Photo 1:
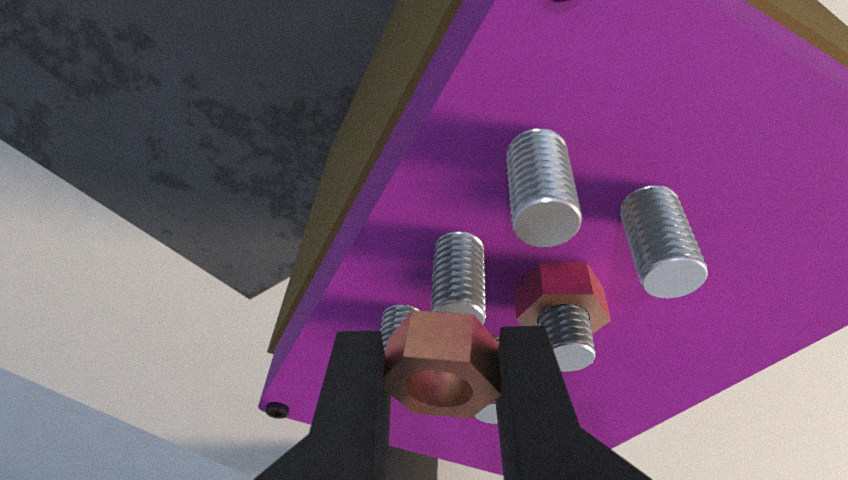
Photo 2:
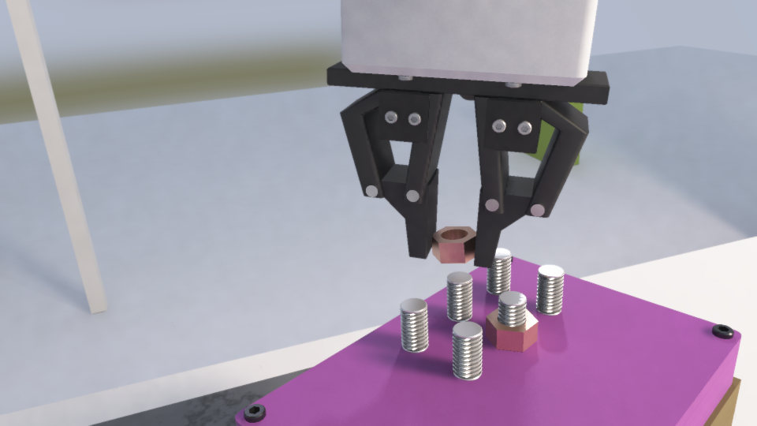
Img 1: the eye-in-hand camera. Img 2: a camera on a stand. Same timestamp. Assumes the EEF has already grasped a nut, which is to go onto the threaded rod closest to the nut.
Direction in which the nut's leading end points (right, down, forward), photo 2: [0.12, 0.93, 0.34]
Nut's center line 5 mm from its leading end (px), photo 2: (455, 242)
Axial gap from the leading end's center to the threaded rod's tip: 0.74 cm
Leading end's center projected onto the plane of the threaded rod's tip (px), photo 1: (446, 305)
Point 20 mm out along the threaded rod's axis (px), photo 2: (459, 229)
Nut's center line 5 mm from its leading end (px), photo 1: (441, 369)
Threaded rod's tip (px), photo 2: (459, 277)
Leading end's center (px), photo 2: (456, 254)
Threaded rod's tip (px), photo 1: (457, 319)
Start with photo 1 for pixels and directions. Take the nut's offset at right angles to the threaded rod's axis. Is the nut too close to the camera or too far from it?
Too close
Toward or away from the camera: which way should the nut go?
Away from the camera
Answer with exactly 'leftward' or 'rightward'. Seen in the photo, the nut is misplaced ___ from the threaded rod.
leftward
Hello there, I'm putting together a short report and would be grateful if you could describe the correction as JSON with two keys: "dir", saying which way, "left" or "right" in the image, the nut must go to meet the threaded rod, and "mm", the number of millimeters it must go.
{"dir": "right", "mm": 2.0}
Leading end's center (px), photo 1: (444, 342)
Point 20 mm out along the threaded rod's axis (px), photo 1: (455, 429)
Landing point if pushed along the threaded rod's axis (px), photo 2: (456, 271)
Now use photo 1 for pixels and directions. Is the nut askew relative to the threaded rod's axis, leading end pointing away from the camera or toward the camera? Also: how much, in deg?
1.1 degrees away
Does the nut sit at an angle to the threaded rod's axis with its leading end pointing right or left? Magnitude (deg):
4.4 degrees right
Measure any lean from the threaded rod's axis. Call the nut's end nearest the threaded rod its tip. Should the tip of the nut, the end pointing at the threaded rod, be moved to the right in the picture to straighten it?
No
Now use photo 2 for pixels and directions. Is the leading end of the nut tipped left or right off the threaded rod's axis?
Right
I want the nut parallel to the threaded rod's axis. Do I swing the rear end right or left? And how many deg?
4.2 degrees right
